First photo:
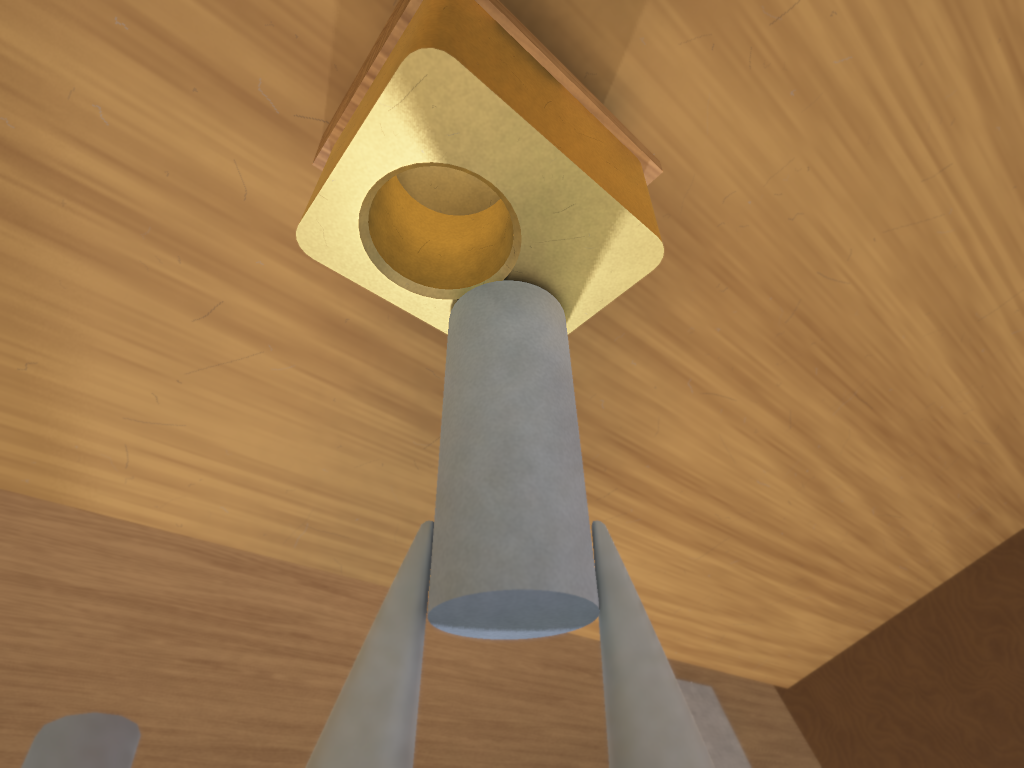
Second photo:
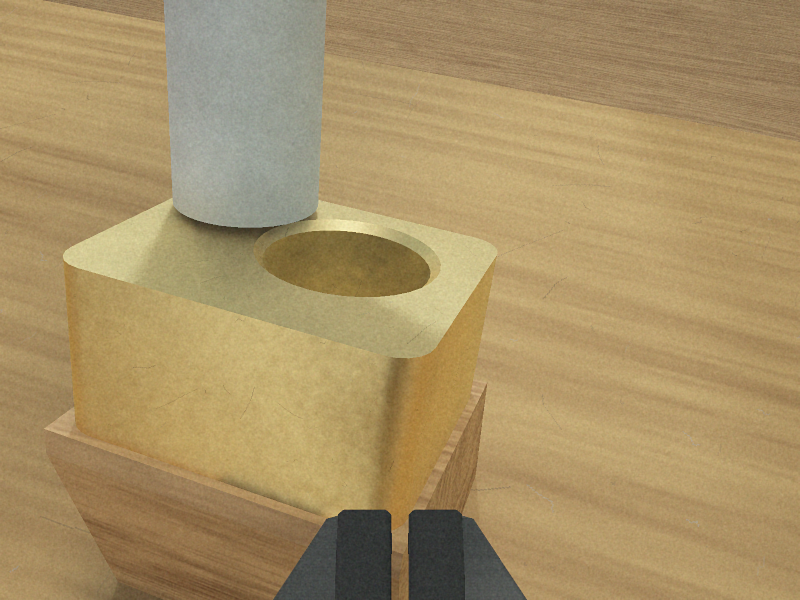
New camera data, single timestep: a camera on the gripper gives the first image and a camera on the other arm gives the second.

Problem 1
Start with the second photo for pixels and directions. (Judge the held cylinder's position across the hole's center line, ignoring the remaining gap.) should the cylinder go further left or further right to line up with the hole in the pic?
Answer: further right
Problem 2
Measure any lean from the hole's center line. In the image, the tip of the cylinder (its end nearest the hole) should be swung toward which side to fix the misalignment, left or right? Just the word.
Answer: left
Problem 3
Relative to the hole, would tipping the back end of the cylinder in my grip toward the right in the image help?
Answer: Yes
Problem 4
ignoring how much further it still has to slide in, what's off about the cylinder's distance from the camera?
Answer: it's too far
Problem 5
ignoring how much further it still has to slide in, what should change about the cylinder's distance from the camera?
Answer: make it closer
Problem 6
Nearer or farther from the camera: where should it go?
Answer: nearer
